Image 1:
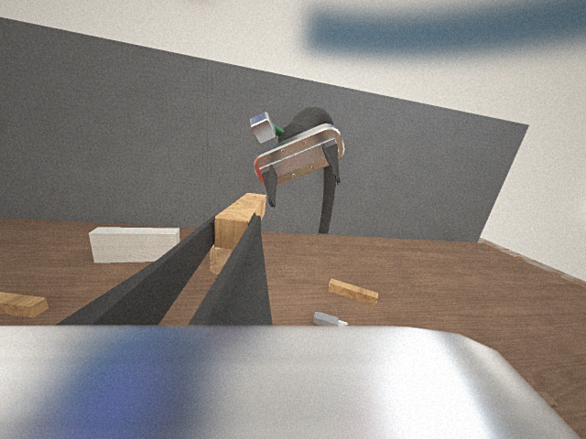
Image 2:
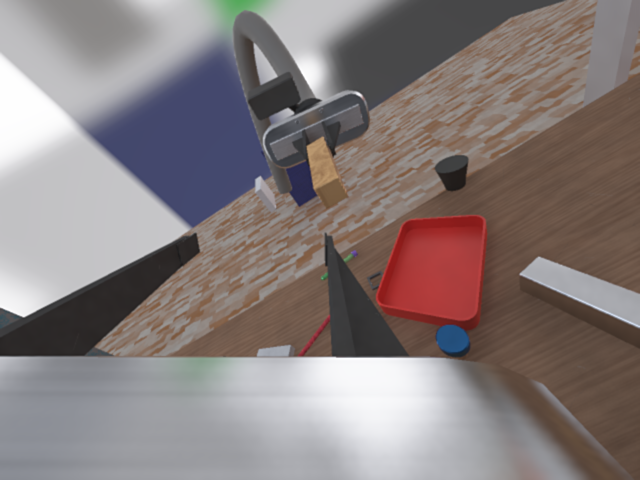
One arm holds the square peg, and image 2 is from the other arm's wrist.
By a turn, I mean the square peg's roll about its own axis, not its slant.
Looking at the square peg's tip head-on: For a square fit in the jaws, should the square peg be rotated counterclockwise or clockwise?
clockwise
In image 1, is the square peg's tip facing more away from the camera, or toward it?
away
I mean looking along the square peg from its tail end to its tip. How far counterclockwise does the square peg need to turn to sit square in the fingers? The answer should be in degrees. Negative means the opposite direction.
7
